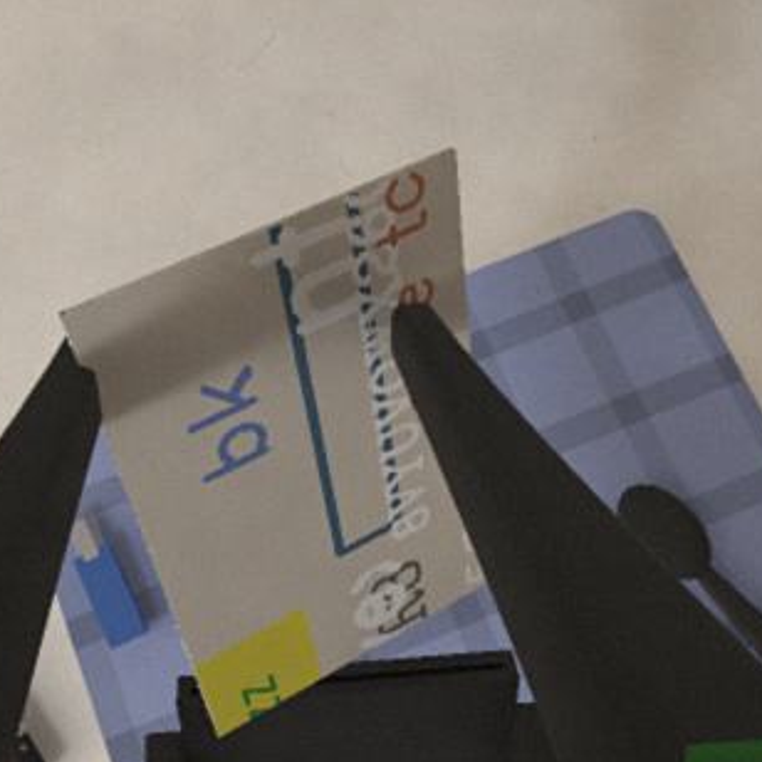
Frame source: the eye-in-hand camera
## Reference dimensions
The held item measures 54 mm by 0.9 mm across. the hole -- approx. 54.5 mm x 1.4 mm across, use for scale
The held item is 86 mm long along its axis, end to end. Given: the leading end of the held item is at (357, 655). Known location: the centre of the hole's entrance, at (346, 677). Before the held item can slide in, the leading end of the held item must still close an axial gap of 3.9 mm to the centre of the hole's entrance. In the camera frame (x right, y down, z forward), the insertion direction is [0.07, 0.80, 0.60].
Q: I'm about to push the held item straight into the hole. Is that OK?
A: No. Tilt the held item's rear end 6° right, pivoting on its tip. Twist it 25° clockwise, as seen from its rear end. Shift the held item 2 mm left and 2 mm to the near side. Then push it straight in.
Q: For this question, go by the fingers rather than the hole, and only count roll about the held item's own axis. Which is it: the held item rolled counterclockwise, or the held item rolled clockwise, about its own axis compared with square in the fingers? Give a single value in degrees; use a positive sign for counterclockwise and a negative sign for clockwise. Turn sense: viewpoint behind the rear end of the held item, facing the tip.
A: +25
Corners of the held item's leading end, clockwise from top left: (224, 729), (477, 584), (480, 587), (226, 733)
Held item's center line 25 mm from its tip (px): (337, 559)
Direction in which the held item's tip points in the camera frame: [0.18, 0.78, 0.59]
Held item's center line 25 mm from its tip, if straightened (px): (355, 557)
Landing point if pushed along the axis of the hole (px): (357, 669)
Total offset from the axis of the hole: 3 mm
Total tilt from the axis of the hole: 6°
